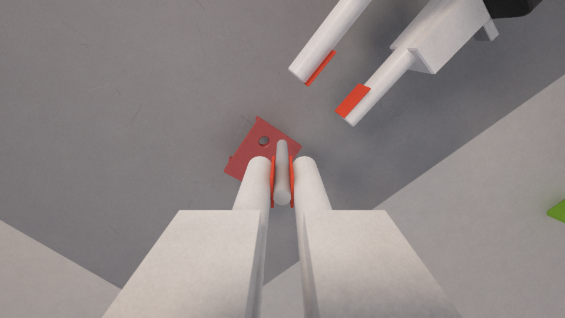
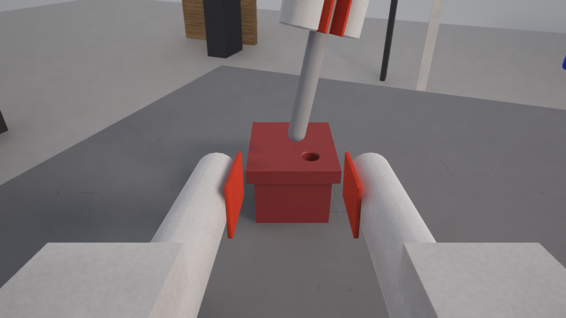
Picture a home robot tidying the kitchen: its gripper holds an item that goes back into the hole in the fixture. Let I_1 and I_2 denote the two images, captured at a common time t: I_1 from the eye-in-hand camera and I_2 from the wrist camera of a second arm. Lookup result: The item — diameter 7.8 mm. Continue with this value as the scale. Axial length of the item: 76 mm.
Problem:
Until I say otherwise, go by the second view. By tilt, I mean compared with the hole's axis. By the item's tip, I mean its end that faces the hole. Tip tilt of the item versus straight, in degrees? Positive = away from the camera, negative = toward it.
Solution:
-9°
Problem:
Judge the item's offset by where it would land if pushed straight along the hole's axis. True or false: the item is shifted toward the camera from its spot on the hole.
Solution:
True
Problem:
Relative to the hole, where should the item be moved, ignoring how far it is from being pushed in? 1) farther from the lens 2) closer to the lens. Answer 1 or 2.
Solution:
1
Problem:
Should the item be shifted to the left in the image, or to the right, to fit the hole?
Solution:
It should be shifted to the right.
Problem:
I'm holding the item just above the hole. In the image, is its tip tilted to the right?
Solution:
No
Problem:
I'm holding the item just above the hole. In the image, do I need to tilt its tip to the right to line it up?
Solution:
Yes
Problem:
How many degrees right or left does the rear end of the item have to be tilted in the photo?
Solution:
10° left.
